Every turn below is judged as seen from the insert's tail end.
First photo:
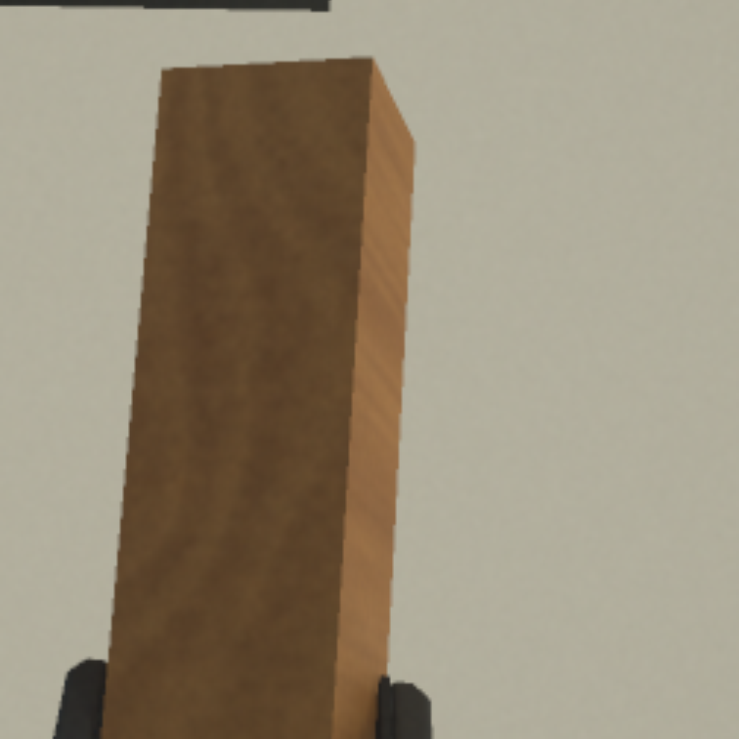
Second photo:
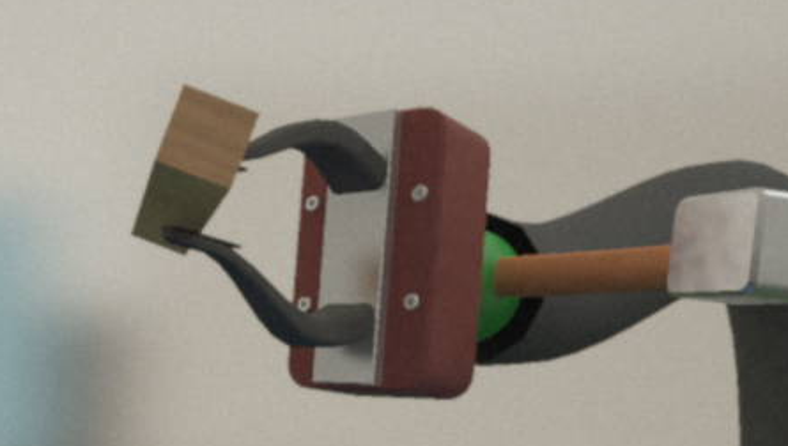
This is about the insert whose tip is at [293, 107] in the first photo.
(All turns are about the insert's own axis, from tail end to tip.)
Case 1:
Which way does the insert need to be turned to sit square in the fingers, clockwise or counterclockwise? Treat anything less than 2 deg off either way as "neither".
clockwise
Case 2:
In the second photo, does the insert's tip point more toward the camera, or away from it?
toward
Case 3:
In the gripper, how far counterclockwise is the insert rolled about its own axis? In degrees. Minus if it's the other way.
16
